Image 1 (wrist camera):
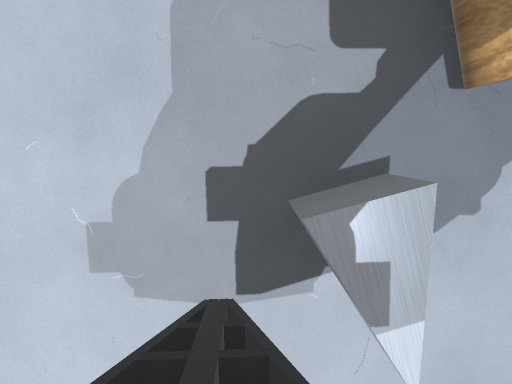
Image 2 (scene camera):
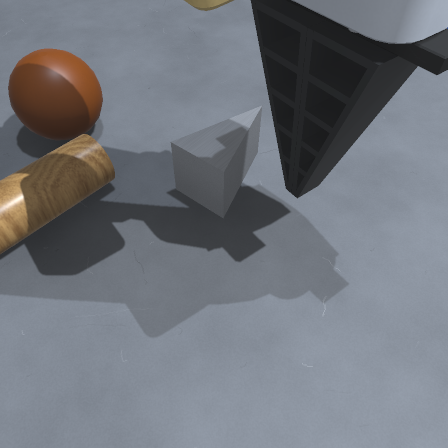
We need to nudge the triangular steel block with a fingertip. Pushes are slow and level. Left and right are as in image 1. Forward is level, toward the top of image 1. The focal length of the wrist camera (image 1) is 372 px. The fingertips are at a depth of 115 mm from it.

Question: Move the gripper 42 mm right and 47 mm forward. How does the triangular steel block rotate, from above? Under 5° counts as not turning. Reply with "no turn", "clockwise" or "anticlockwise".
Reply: clockwise
